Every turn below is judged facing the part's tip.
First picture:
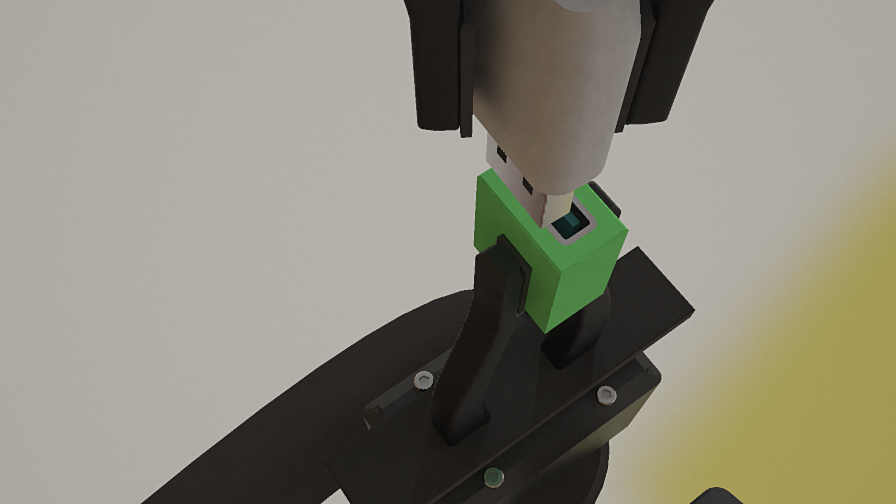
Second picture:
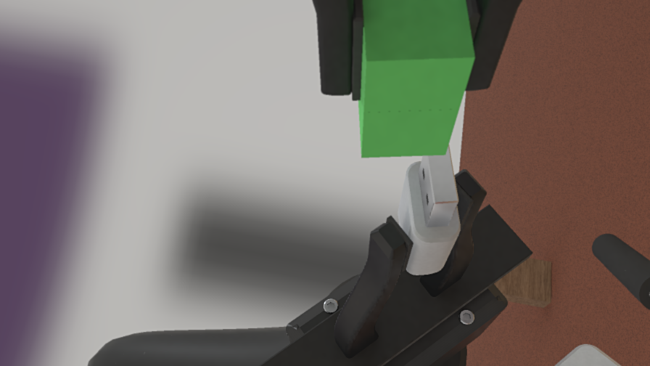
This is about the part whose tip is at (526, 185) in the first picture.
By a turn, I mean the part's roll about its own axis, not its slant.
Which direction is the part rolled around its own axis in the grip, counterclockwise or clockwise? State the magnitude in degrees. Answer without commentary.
clockwise, 31 degrees
